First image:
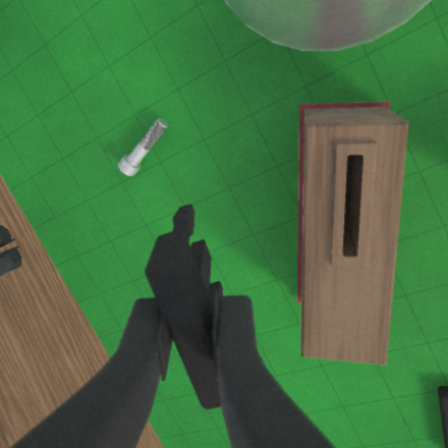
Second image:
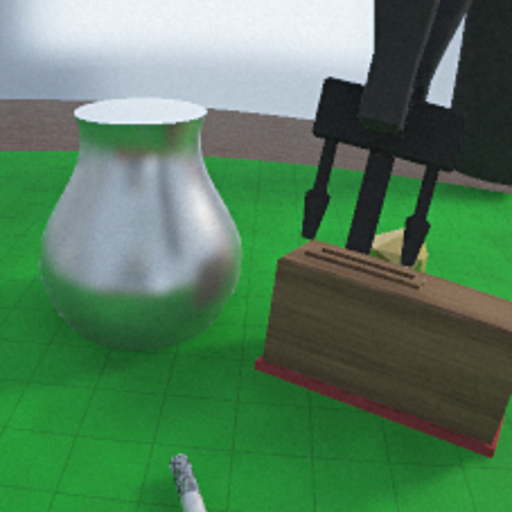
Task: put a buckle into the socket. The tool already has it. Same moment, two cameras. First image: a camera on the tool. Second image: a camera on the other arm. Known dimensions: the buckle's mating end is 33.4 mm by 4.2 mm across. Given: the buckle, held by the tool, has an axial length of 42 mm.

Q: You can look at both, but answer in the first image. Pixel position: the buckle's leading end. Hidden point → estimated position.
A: (201, 249)

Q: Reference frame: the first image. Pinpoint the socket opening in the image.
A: (352, 207)

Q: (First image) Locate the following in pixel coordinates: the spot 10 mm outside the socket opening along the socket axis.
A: (356, 219)

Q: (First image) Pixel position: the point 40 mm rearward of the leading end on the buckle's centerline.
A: (191, 335)

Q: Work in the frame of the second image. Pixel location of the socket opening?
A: (366, 263)

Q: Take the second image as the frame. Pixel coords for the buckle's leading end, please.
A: (357, 251)

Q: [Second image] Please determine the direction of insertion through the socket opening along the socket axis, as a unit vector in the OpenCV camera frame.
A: [-0.12, 0.85, 0.51]

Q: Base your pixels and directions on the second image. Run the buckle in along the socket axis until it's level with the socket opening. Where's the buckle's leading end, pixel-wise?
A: (344, 312)

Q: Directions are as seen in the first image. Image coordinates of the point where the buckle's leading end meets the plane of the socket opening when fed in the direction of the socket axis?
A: (213, 227)

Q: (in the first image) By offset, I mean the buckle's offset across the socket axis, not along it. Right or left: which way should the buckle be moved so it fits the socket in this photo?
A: right

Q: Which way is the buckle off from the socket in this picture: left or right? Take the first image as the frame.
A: left

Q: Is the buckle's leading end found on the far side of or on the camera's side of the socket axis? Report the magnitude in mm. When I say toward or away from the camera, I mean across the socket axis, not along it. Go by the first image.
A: far side, 14 mm

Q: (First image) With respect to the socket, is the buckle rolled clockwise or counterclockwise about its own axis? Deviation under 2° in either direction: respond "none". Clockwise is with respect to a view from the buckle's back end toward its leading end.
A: counterclockwise

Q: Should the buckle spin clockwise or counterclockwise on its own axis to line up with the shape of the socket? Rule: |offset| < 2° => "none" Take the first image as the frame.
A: clockwise

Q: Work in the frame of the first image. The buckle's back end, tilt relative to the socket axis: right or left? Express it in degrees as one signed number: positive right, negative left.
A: +10

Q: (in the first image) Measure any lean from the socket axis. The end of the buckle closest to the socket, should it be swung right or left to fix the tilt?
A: It should be swung right.

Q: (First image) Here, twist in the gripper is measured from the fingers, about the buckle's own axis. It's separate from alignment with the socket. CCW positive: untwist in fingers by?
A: -15°

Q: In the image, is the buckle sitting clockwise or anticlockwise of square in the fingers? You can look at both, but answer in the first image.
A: anticlockwise
